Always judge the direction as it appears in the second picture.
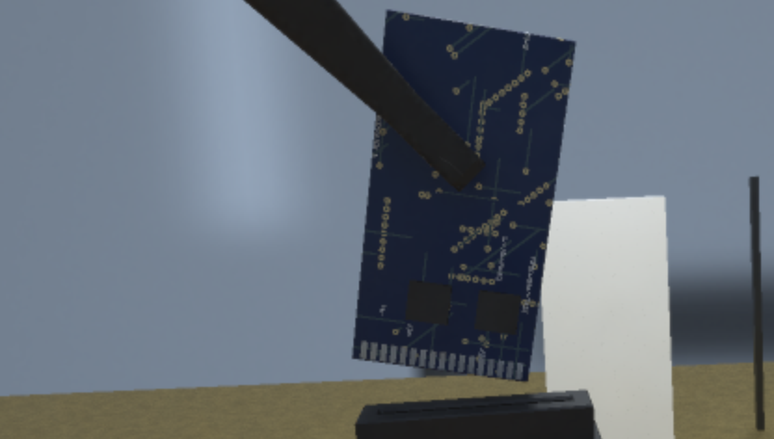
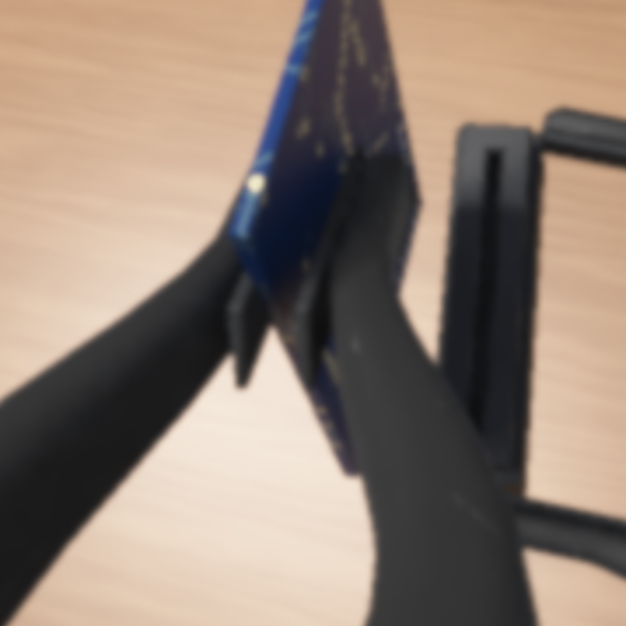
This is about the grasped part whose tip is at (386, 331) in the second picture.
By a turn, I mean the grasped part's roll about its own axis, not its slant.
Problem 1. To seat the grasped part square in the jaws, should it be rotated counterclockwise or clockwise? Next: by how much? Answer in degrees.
counterclockwise, 9 deg
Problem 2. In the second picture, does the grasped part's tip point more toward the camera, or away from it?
away
